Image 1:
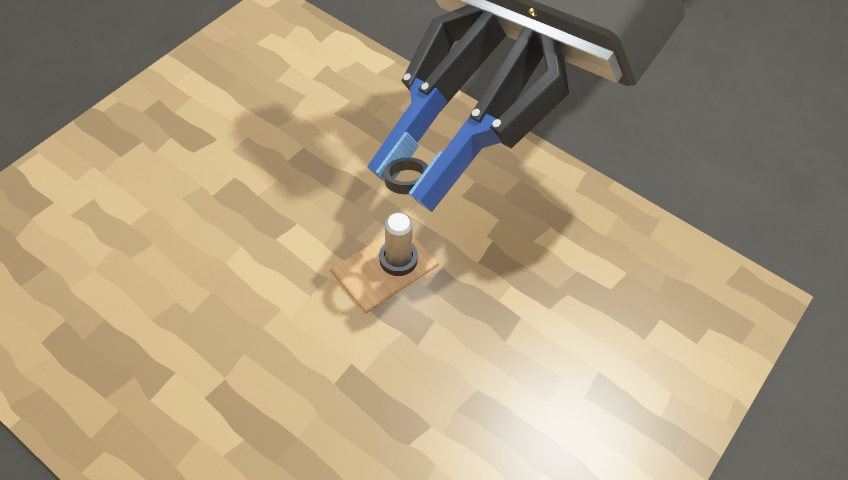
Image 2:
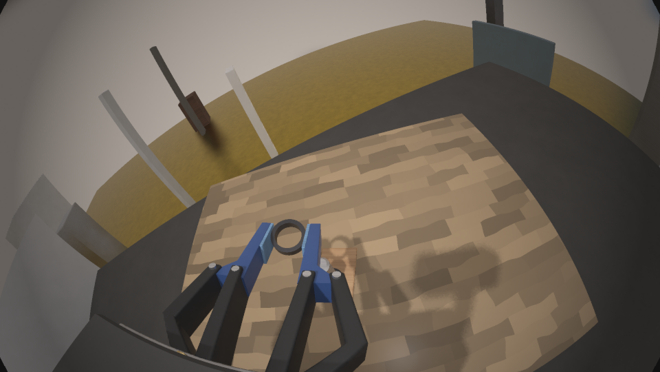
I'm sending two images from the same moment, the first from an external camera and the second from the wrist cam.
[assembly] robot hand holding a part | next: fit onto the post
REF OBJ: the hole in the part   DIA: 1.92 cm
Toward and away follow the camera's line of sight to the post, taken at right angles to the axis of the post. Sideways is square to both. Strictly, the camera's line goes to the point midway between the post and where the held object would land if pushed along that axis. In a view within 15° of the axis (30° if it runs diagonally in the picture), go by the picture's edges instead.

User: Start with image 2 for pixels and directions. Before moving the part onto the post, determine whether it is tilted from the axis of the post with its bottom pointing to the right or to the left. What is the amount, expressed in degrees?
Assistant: Left, 6°
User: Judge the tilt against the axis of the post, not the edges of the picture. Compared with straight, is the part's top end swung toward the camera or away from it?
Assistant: The top end is swung toward the camera.
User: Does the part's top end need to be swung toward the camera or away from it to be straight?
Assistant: The top end needs to be swung away from the camera.
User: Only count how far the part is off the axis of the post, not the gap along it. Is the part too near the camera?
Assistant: No
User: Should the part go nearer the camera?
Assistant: Yes
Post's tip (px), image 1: (398, 221)
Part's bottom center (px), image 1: (407, 180)
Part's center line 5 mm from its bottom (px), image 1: (406, 173)
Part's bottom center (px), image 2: (289, 238)
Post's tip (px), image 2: (319, 265)
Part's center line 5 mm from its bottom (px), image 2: (288, 236)
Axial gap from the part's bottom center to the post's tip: 48.0 mm
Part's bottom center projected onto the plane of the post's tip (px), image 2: (312, 265)
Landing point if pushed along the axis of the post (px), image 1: (406, 228)
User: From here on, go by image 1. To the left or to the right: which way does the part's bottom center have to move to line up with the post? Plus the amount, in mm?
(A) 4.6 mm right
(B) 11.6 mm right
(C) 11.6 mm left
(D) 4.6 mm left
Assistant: D
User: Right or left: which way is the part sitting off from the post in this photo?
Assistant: right
